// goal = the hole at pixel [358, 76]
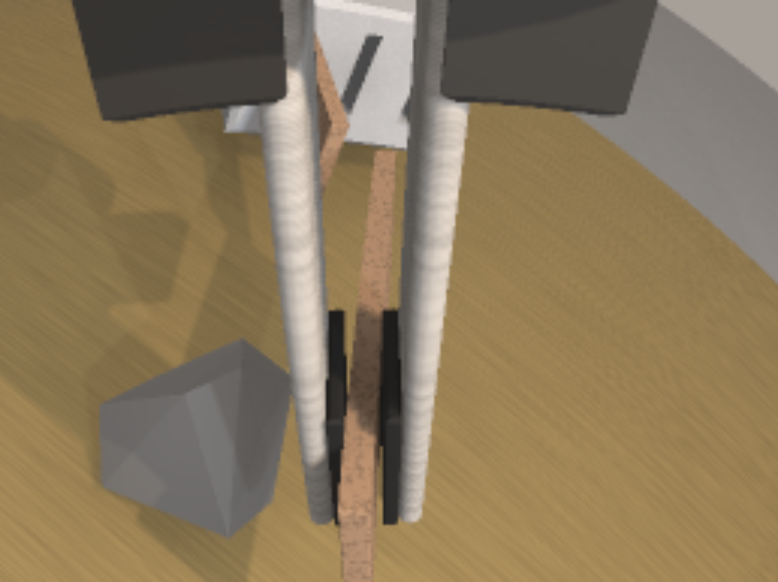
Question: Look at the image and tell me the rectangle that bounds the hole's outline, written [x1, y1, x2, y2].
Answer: [335, 33, 383, 116]

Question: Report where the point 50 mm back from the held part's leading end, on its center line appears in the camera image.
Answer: [369, 379]

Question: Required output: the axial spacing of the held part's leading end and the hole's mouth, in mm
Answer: 67 mm

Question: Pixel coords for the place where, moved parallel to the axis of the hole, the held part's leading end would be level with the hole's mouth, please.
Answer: [330, 56]

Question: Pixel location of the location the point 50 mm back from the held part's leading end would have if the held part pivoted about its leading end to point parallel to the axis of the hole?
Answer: [448, 404]

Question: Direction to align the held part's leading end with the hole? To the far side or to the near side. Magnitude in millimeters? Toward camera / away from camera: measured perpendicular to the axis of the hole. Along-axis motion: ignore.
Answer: far side, 9 mm

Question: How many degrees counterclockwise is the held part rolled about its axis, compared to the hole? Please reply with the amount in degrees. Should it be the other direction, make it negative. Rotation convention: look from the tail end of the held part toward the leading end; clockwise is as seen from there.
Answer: 17

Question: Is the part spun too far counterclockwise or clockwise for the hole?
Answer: Counterclockwise

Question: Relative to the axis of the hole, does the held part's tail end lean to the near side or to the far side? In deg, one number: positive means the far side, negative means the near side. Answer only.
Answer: -12

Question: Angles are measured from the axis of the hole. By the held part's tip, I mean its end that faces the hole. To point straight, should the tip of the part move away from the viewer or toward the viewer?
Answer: toward

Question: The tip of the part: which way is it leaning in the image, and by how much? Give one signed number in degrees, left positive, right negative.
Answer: -11°

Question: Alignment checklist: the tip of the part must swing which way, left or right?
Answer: left

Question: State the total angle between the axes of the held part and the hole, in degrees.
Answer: 17 deg
